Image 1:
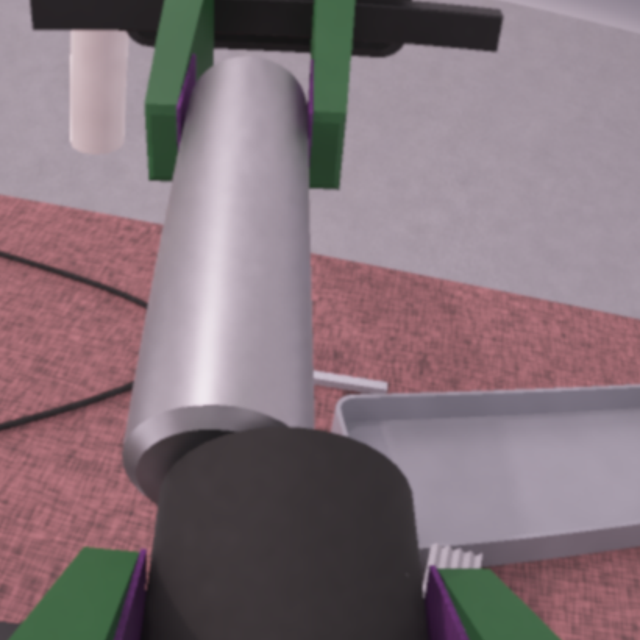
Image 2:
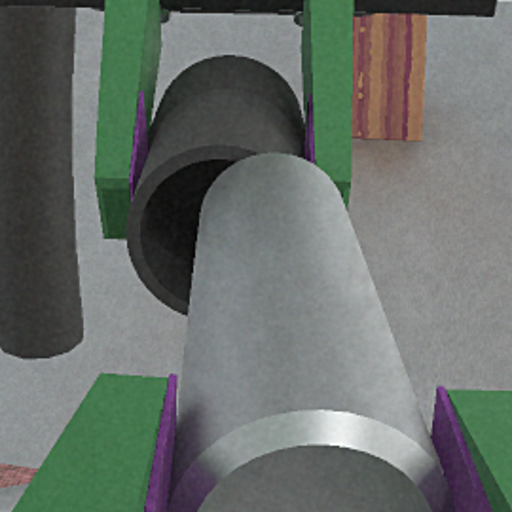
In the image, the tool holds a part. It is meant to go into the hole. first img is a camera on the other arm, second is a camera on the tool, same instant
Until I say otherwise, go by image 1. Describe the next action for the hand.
Tilt the part's tail end 3 degrees away from the camera, pivoting on its tip. Shift the part 9 mm right and 4 mm away from the camera. Then slide it straight in.
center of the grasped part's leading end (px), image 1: (217, 480)
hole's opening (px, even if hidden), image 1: (286, 512)
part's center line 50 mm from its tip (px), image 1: (236, 231)
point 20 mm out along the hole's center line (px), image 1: (287, 398)
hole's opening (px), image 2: (220, 236)
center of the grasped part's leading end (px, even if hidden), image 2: (272, 221)
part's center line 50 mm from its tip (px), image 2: (287, 342)
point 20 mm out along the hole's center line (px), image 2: (216, 283)
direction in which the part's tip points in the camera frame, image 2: [-0.11, -0.19, 0.98]
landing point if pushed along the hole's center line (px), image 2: (272, 218)
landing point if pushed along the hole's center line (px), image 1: (216, 490)
